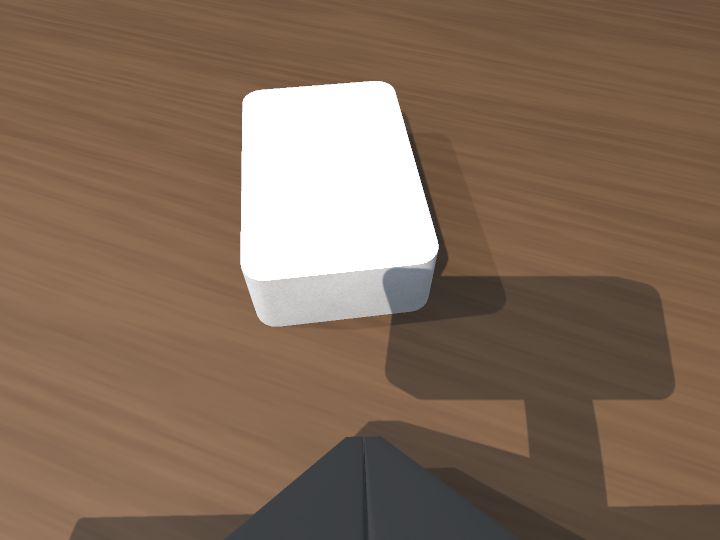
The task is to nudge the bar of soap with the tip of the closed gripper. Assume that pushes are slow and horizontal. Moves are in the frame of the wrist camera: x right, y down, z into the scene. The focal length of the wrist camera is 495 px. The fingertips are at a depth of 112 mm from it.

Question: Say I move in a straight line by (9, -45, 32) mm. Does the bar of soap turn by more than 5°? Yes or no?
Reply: Yes

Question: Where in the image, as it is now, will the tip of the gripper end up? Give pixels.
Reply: (395, 265)

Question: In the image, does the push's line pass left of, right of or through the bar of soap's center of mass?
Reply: Right of it
